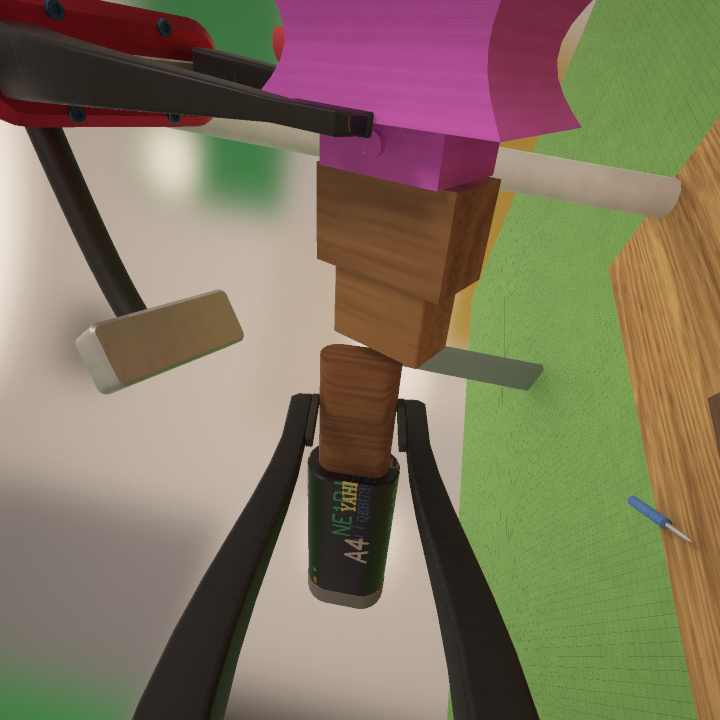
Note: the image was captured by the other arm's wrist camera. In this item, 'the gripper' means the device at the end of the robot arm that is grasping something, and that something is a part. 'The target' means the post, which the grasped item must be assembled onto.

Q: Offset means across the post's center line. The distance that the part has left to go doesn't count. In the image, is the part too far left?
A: No
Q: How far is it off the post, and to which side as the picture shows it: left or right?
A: 7.3 mm to the right
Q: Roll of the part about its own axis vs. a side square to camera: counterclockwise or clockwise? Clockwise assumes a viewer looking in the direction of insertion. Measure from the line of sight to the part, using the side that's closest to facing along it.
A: Clockwise
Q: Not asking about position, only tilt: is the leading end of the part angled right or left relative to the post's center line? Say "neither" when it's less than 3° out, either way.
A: neither
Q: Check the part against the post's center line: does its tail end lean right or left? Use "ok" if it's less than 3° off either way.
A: ok
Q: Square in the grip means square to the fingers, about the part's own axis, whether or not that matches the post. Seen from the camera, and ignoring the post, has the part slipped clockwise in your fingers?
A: Yes
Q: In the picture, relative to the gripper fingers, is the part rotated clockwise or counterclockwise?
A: It's rotated clockwise.
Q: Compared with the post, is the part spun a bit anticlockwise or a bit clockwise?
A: clockwise
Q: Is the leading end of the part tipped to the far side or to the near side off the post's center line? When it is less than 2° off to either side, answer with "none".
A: none
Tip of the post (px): (361, 356)
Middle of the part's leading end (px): (388, 338)
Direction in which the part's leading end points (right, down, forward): [-0.05, 0.83, 0.56]
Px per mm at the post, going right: 3.4
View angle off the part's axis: 59°
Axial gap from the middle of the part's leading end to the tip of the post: 7.1 mm
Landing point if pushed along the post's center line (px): (386, 359)
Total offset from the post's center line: 7.3 mm
